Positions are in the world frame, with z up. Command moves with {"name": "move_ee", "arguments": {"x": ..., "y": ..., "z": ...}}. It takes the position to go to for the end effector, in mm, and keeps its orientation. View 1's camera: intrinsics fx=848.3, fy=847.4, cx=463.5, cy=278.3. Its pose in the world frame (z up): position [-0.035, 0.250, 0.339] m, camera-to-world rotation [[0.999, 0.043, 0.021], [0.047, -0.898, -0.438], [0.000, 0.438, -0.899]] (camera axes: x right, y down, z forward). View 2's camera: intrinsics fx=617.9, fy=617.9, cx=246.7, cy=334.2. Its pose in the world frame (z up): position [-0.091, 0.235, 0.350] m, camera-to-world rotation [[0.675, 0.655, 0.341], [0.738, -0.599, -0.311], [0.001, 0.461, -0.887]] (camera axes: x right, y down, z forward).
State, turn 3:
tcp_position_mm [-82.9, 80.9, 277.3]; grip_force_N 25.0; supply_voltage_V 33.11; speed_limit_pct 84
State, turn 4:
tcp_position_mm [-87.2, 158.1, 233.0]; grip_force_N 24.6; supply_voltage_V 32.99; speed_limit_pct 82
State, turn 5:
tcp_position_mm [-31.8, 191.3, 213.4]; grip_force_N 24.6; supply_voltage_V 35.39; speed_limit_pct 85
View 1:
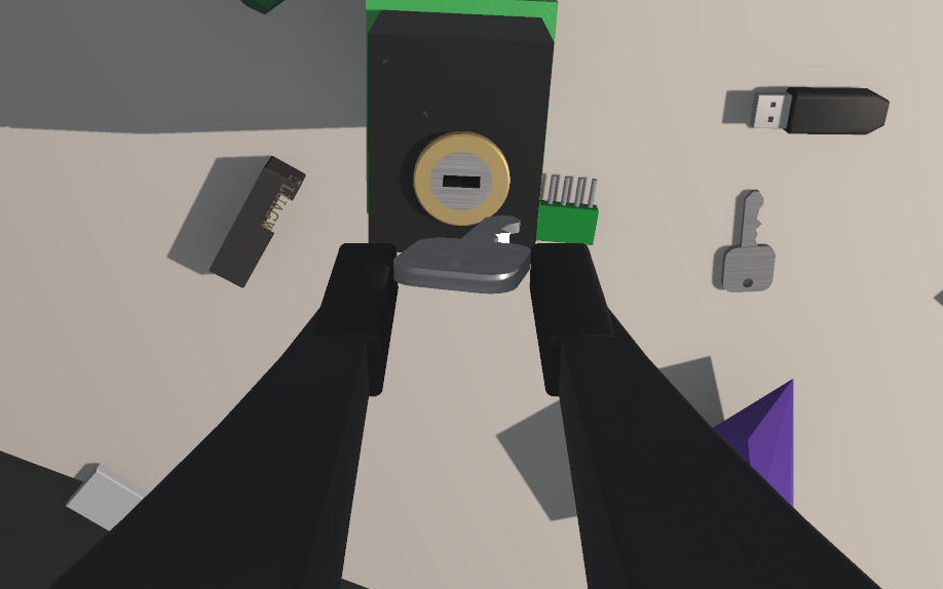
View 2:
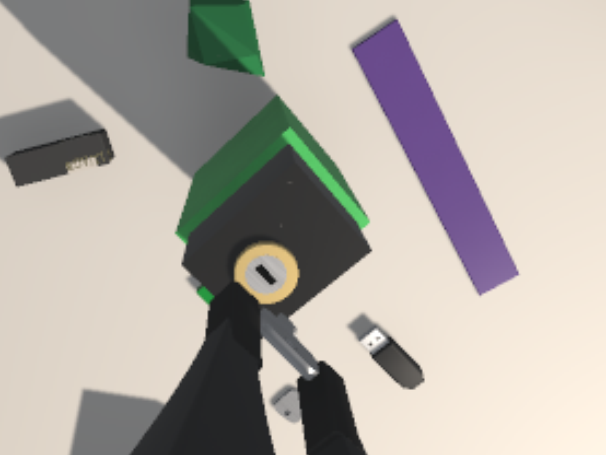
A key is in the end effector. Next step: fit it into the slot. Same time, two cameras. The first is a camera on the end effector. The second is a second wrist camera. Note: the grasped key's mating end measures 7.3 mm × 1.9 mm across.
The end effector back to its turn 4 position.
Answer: {"name": "move_ee", "arguments": {"x": -87.2, "y": 158.1, "z": 233.0}}

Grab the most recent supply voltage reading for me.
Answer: 35.39 V

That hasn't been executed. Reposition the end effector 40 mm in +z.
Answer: {"name": "move_ee", "arguments": {"x": -31.8, "y": 191.3, "z": 253.4}}

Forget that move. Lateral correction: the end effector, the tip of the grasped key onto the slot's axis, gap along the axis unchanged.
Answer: {"name": "move_ee", "arguments": {"x": -40.7, "y": 191.5, "z": 213.4}}
